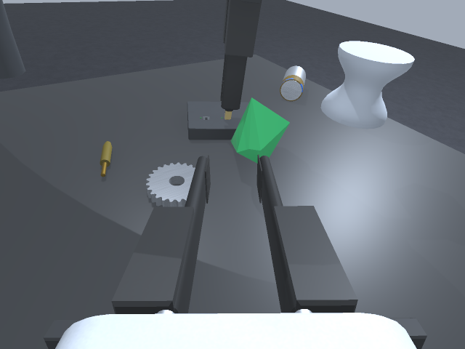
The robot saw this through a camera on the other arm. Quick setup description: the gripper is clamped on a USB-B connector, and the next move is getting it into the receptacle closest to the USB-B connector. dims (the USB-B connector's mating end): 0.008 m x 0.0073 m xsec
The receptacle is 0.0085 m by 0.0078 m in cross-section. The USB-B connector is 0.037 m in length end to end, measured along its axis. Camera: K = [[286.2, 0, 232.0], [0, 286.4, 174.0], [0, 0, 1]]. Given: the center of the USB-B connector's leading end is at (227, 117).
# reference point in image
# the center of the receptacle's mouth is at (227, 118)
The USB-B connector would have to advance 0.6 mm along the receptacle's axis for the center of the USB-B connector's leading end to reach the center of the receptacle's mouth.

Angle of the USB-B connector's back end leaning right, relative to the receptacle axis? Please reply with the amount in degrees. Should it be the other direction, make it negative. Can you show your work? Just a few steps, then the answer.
Lower end at (227, 117)
10 mm back along its center line: (228, 110)
If it were straight, that would be at (228, 109)
The difference has a component of 0.4 px right
At about 0.87 px/mm, that's 0.4 / 0.87 = 0.5 mm
Its back end leans asin(0.5 / 10) = 3° that way, so its lower end points left
=> 3
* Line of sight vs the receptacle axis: 62°
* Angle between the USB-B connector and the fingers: 4°
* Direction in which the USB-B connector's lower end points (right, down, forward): [-0.13, 0.69, 0.71]
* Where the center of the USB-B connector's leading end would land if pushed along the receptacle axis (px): (227, 118)
